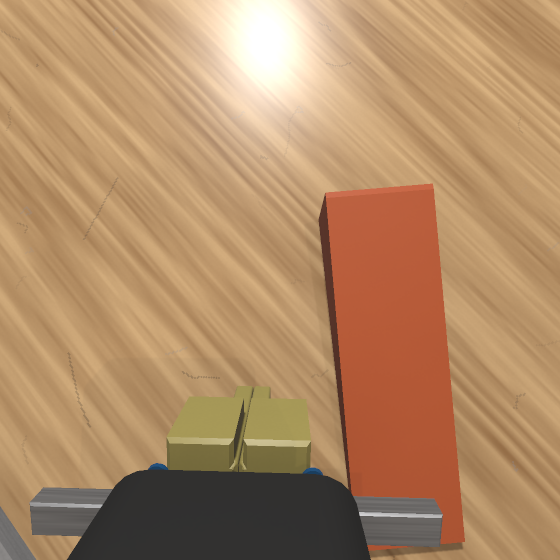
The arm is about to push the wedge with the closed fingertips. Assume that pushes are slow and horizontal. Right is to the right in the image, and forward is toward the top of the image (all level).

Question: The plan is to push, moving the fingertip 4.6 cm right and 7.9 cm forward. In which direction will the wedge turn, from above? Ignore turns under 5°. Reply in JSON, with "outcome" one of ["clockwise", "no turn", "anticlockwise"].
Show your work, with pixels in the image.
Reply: The push goes from [253, 414] to [374, 204].
In the image, it goes mostly up.
The center of mass is at [384, 321].
The push's line passes left of the center of mass.
Pushing up, left of the center of mass, turns it clockwise.
Answer: {"outcome": "clockwise"}
